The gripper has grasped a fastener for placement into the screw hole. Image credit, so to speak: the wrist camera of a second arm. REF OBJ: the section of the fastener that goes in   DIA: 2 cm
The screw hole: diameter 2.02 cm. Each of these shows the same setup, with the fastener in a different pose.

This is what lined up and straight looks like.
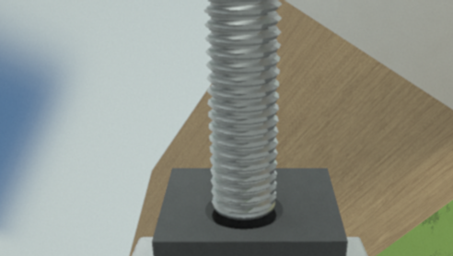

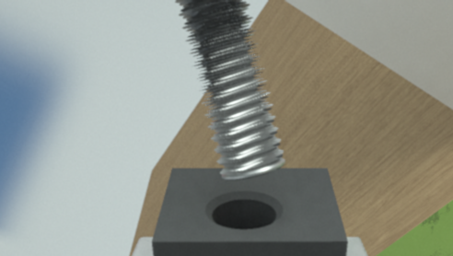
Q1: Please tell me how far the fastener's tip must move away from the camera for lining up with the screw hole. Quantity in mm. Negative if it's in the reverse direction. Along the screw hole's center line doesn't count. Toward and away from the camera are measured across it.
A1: 1.5
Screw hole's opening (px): (244, 209)
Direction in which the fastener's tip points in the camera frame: [0.23, 0.93, 0.27]

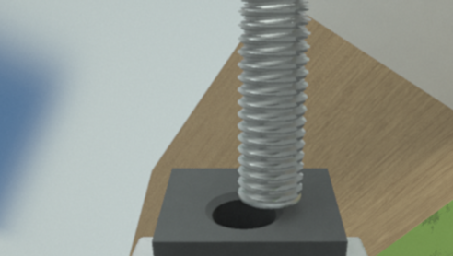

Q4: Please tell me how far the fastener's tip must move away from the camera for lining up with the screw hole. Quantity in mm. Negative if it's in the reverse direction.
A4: -0.9
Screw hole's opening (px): (244, 209)
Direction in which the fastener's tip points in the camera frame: [-0.02, 0.90, 0.45]

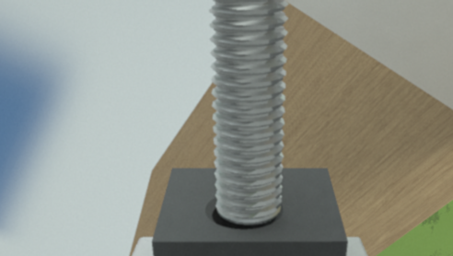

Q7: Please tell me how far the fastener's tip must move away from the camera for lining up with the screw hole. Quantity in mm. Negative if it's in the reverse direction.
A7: 4.0
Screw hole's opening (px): (244, 209)
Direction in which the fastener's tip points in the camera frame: [-0.01, 0.86, 0.52]

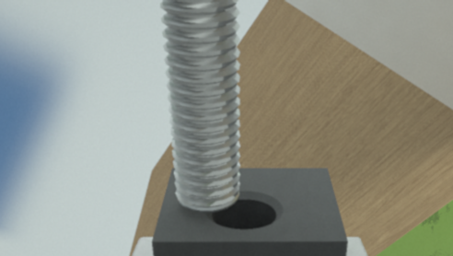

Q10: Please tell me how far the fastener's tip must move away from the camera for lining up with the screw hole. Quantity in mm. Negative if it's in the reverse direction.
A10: -2.6
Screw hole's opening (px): (244, 209)
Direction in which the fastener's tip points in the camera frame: [-0.02, 0.80, 0.60]

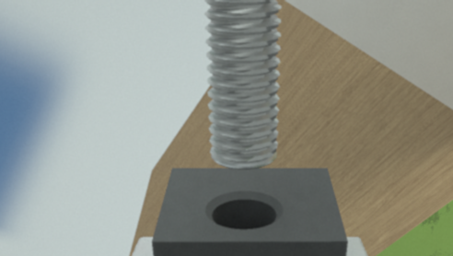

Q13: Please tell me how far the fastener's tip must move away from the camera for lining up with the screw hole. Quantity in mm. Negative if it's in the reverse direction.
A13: 0.1
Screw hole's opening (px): (244, 209)
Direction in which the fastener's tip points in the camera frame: [-0.01, 0.86, 0.52]

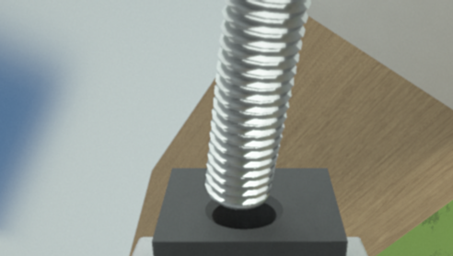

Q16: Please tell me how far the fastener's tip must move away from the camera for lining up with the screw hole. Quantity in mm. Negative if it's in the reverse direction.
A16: 1.7
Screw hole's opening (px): (244, 209)
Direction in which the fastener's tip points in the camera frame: [-0.15, 0.70, 0.69]
